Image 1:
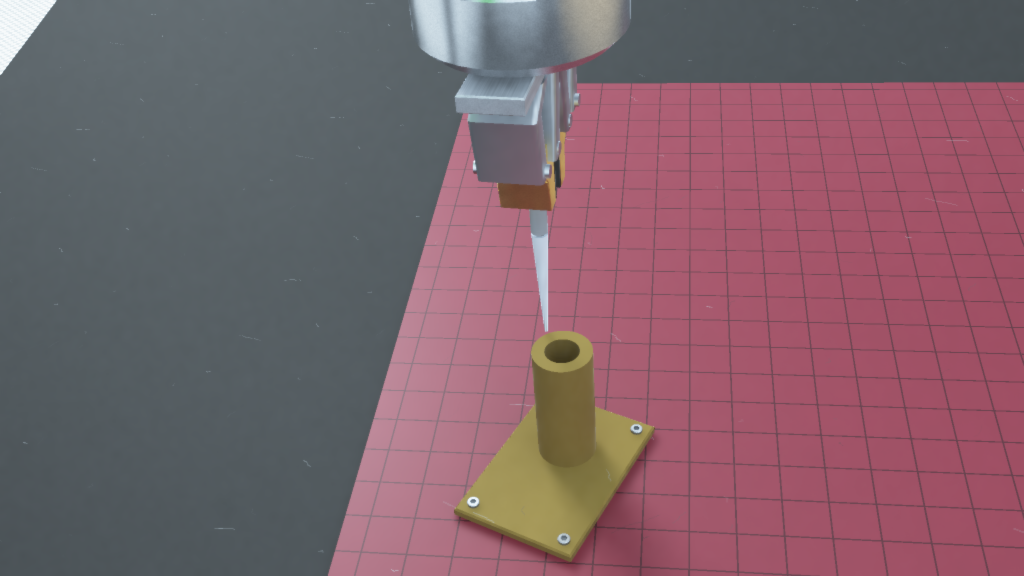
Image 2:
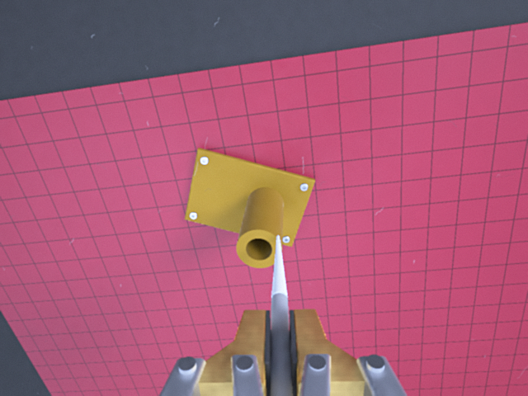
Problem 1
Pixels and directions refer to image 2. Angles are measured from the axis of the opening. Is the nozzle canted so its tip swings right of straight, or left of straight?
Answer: Left

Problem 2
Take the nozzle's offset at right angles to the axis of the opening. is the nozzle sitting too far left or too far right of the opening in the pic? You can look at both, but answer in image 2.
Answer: too far right

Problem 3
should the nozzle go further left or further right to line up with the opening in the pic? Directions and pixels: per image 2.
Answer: further left

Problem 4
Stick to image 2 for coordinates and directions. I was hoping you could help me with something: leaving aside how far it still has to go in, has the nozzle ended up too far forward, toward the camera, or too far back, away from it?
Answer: forward

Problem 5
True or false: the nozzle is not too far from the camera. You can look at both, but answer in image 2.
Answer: True

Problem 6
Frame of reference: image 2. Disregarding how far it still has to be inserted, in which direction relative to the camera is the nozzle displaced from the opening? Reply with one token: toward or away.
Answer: toward
